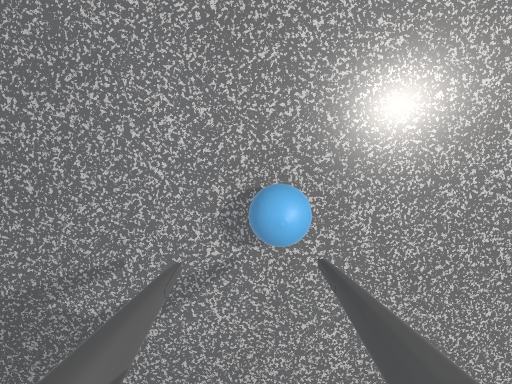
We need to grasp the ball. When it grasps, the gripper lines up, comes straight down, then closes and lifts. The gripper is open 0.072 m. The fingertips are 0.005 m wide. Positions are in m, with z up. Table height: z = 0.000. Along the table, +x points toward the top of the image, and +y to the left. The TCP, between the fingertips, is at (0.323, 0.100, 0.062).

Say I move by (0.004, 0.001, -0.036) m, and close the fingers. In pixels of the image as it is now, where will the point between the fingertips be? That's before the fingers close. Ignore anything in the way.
(247, 236)

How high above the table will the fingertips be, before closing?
0.027 m

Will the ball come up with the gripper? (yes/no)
no
